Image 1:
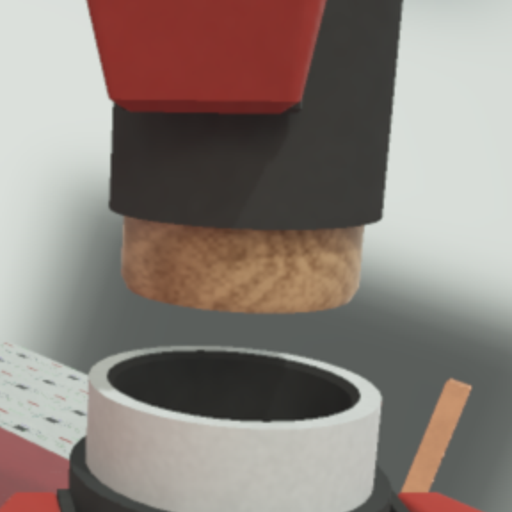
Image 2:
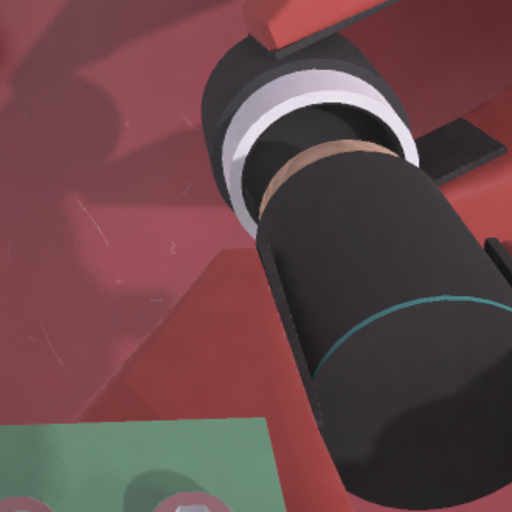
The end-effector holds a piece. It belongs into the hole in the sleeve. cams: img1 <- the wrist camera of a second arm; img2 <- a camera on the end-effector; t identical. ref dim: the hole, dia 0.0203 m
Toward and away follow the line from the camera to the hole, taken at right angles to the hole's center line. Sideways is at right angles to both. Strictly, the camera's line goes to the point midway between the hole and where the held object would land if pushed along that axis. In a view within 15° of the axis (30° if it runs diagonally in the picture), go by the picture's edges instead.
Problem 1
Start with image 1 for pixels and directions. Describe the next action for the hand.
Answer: It's lined up and straight, so slide it straight in.
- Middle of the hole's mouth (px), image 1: (229, 382)
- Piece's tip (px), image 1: (235, 288)
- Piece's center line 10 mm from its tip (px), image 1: (243, 173)
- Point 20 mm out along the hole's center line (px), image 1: (244, 154)
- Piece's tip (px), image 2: (338, 210)
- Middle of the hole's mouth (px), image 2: (323, 178)
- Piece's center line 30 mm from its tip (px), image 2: (416, 371)
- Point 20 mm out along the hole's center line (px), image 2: (363, 261)
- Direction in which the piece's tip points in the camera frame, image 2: [-0.01, -0.36, 0.93]
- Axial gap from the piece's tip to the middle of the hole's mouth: 0.0084 m
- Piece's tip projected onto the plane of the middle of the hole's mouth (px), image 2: (323, 178)
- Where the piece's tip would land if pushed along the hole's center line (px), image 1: (229, 382)
